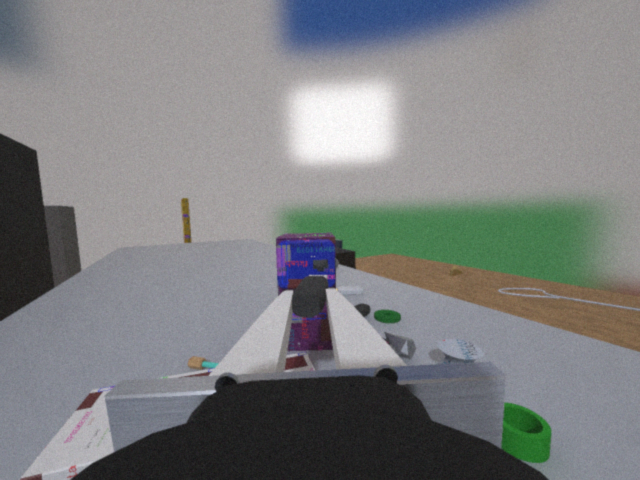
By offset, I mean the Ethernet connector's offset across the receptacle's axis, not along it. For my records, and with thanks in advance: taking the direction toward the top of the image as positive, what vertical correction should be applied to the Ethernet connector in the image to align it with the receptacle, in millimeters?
+1.4 mm
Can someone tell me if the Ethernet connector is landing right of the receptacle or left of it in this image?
It's landing left of it.
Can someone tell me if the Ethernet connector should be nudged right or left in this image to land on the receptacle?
It should be nudged right.
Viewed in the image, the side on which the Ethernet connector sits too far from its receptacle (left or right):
Left
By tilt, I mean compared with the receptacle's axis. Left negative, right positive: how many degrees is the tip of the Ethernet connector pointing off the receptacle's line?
9°
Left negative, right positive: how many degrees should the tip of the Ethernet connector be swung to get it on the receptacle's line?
-9°
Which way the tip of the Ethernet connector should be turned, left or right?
It should be turned to the left.
